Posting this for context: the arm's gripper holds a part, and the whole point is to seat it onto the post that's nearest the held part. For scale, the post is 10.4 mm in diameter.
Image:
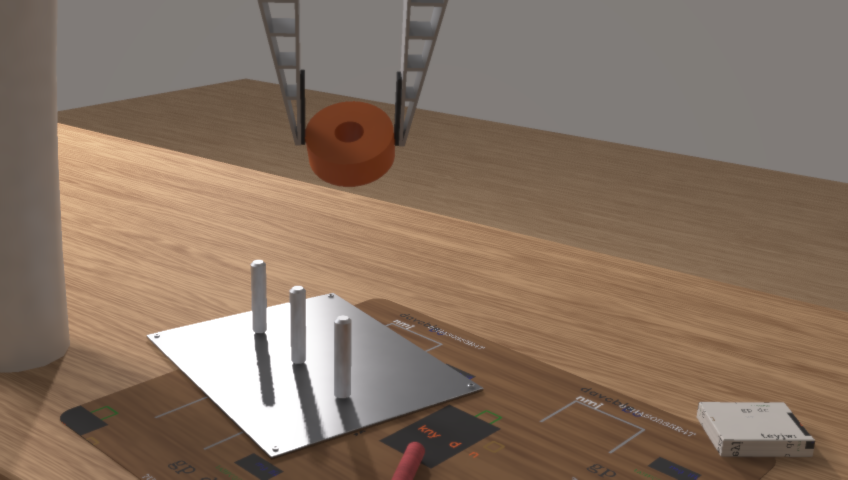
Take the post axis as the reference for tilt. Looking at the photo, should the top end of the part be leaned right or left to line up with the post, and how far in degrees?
Right, 5°
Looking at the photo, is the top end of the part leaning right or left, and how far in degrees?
Left, 5°
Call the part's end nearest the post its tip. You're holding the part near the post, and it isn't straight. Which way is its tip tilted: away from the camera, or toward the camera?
away
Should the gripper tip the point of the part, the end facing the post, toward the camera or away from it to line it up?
Toward the camera
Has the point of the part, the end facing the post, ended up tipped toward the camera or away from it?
Away from it
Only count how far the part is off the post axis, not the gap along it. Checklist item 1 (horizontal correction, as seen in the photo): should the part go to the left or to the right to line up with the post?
Left
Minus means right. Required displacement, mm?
4.4 mm
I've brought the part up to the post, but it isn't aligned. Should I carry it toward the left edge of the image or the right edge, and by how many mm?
The left edge, 4.4 mm
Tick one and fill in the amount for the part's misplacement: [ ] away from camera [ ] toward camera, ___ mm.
Away from camera, 3.0 mm
